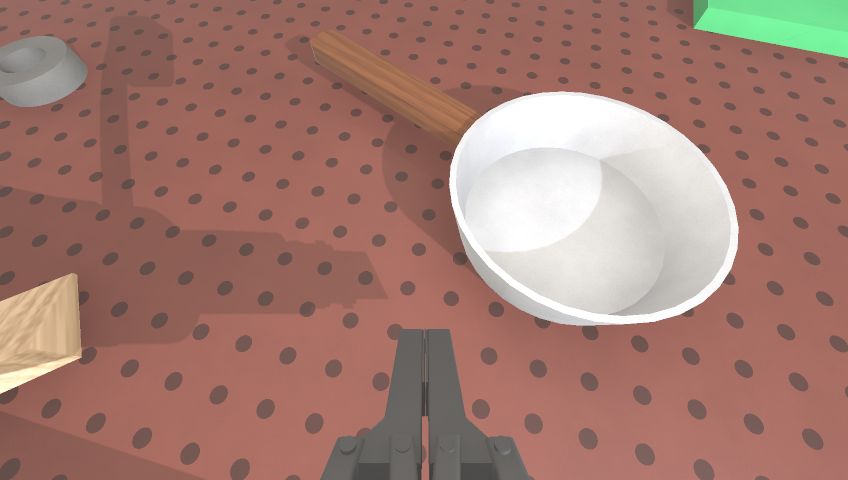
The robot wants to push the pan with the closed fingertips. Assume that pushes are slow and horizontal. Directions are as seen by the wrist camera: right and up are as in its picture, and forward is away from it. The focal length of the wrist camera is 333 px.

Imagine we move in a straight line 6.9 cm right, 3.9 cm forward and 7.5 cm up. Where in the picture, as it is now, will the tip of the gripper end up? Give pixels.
[550, 185]

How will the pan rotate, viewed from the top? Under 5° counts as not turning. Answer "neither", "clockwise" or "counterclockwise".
neither
